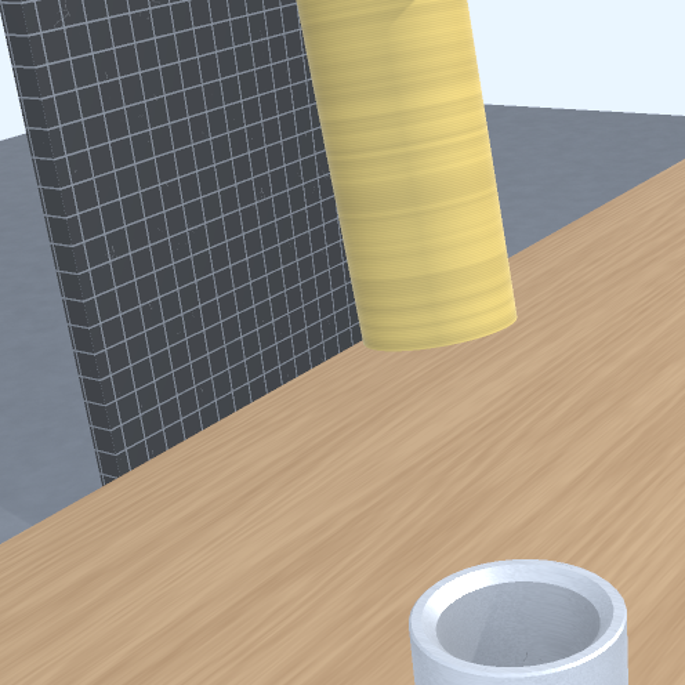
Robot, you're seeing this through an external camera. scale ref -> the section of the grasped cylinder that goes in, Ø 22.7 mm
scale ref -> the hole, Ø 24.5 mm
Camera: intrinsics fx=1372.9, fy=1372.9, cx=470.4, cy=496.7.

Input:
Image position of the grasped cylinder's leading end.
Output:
[440, 329]
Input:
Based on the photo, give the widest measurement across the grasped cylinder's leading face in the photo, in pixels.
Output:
155
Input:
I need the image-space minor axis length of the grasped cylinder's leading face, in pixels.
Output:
33
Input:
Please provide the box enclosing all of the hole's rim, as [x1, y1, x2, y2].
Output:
[435, 570, 599, 659]
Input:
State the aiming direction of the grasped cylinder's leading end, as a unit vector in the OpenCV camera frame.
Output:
[0.16, 0.93, 0.33]
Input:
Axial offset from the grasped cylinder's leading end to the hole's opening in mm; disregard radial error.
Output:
39.1 mm
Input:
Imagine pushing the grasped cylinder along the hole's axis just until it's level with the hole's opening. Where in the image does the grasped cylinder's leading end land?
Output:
[459, 561]
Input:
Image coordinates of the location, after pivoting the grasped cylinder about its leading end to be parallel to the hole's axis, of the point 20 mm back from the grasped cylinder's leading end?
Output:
[428, 193]
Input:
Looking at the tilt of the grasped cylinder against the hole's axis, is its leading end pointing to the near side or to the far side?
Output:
Near side
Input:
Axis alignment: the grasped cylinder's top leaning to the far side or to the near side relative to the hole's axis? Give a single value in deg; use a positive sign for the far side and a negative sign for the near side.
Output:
+8
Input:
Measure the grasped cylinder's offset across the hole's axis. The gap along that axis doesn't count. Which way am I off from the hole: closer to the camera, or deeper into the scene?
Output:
Deeper into the scene.
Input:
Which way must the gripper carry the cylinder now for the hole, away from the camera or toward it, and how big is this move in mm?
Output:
Toward the camera, 16.4 mm.
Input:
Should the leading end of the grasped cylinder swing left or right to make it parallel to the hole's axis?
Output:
Left
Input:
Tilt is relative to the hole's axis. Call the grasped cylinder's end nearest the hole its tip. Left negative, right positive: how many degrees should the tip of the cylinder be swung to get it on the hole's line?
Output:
-5°
